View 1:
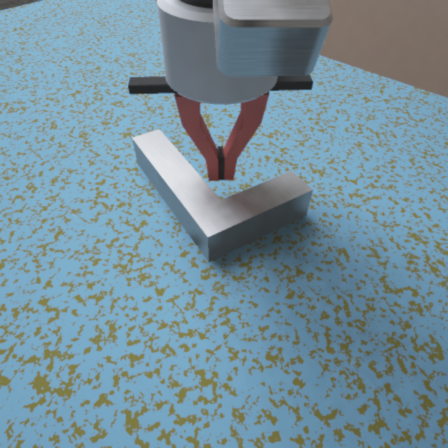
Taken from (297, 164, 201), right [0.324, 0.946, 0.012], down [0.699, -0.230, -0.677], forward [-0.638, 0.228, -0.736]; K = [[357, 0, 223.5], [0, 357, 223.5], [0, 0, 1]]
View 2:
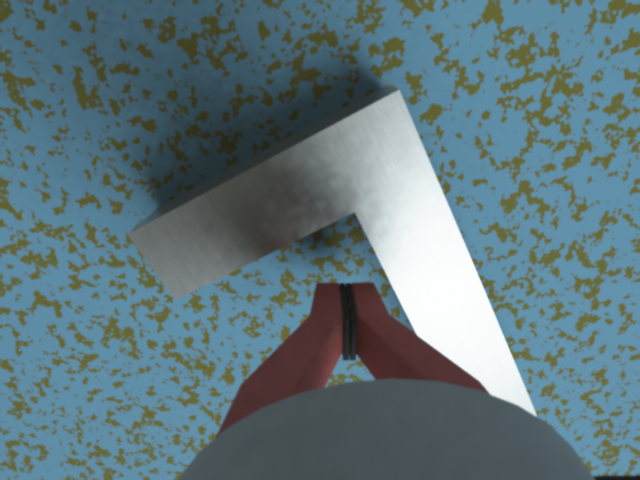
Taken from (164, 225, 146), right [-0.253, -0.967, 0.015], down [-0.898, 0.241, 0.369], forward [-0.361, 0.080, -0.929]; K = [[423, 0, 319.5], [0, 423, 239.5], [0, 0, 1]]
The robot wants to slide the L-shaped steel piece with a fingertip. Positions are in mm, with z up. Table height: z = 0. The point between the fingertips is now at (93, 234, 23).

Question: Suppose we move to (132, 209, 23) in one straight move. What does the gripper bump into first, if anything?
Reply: The L-shaped steel piece

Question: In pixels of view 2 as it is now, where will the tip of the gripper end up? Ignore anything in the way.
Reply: (396, 168)

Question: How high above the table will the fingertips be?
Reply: 23 mm

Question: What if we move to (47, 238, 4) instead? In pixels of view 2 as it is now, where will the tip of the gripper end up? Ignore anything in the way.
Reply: (357, 372)

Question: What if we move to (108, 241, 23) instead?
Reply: (309, 266)

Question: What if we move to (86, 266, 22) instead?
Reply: (257, 339)

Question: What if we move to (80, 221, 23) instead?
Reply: (390, 324)

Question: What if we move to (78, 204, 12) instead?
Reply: (431, 302)

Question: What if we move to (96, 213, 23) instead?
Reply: (405, 280)
